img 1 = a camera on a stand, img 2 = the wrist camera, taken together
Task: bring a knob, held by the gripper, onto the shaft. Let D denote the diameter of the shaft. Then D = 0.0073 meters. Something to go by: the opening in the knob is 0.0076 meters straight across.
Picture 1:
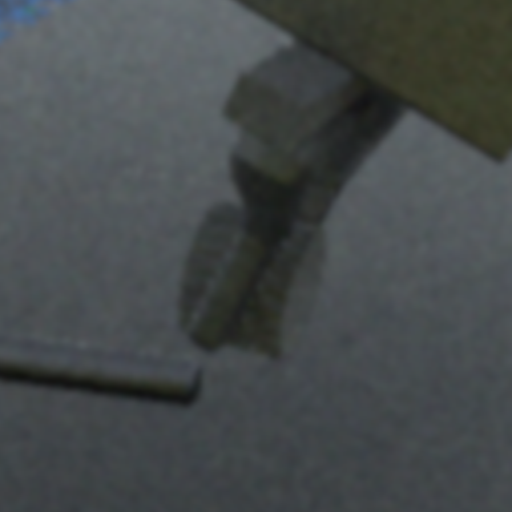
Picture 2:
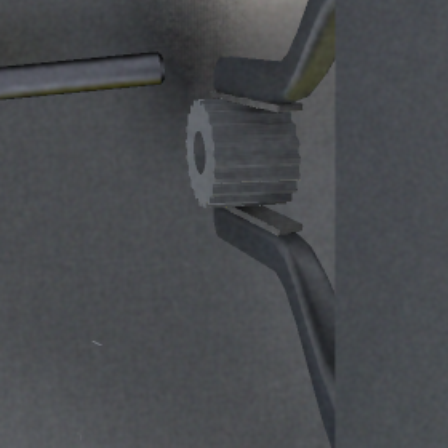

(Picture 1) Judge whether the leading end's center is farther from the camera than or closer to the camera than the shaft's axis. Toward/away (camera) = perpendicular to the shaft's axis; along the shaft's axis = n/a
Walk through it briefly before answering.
Picture 1: leading end at (203, 266), shaft at (197, 383)
Picture 2: leading end at (199, 152), shaft at (163, 67)
Let g be the gap along the axis, d the offset away from picture 1's camera, and s the offset downward in picture 1
s ≈ -16.7 mm
In picture 1 it looks -1.4 mm out along the axis: 0.98 g + 0.21 d + 0.01 s = -1.4
In picture 2 it looks 15.7 mm across the axis (down is positive): -0.97 d + 0.26 s = 15.7
Solving: g = 3.2 mm, d = -20.7 mm
Answer: closer

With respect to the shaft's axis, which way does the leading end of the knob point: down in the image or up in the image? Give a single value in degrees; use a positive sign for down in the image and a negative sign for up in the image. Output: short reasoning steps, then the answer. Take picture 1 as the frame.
Leading end at (203, 266)
10 mm back along its center line: (271, 285)
If it were straight, that would be at (274, 275)
The difference has a component of 11.3 px down in the image
At about 7.32 px/mm, that's 11.3 / 7.32 = 1.5 mm
Its rear end leans asin(1.5 / 10) = 9° that way, so its leading end points up in the image
Answer: -9
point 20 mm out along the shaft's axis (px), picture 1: (330, 401)
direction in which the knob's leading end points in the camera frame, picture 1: [-0.94, -0.28, 0.17]
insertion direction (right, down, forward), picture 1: [-0.98, -0.13, 0.13]
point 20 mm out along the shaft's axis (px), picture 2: (253, 58)
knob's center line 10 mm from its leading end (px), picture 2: (252, 150)
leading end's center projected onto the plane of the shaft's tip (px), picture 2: (181, 154)
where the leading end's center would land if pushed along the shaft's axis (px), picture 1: (180, 263)

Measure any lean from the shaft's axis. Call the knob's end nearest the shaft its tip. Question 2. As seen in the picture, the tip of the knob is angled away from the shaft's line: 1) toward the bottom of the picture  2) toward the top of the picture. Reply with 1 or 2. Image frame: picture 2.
2

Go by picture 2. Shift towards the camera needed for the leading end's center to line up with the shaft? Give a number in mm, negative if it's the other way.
-20.4
